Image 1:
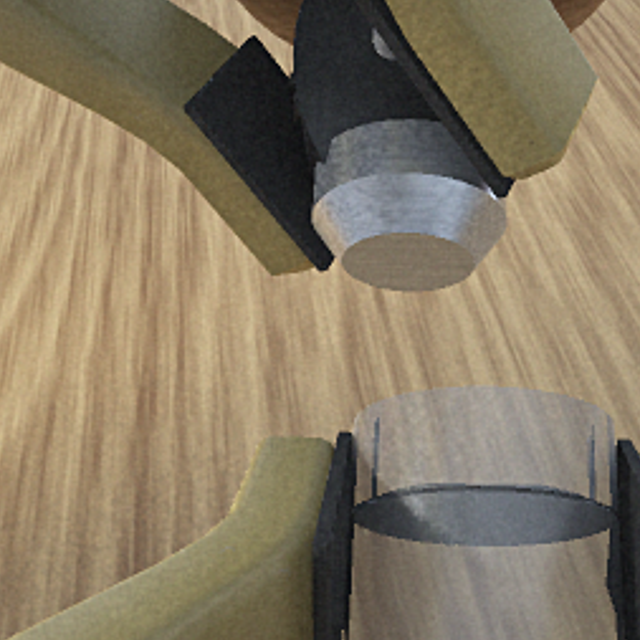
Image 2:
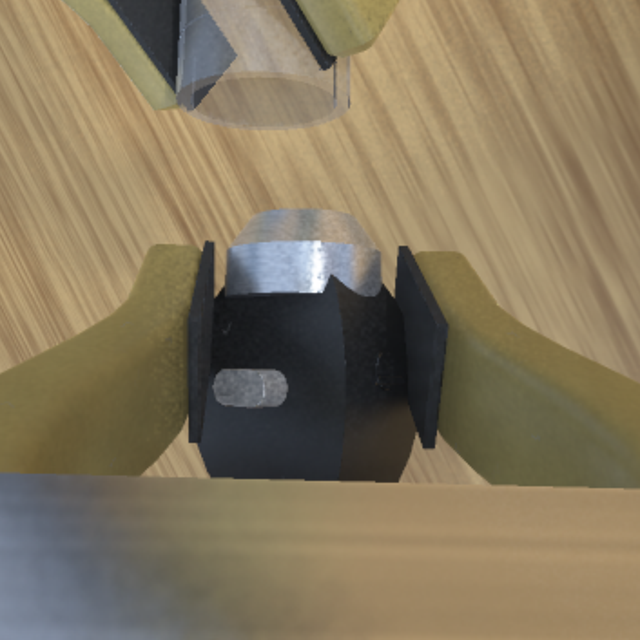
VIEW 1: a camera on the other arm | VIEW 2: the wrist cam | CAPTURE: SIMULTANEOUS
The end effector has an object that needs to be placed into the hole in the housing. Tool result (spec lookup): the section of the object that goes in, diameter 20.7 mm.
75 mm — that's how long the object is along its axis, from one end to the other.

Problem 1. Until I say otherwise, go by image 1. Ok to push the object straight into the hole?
No. Move the object 8 mm right. Then push it straight in.
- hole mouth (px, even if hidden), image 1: [482, 429]
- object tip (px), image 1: [408, 263]
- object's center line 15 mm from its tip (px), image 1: [412, 141]
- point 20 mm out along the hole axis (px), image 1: [483, 247]
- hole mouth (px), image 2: [263, 104]
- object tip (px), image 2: [303, 218]
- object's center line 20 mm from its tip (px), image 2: [301, 370]
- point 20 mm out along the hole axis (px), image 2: [259, 238]
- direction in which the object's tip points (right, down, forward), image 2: [0.03, -0.98, 0.21]
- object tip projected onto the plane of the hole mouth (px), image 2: [305, 92]
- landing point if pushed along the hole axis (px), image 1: [403, 428]
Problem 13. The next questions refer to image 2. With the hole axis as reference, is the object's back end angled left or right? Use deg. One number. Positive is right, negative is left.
0
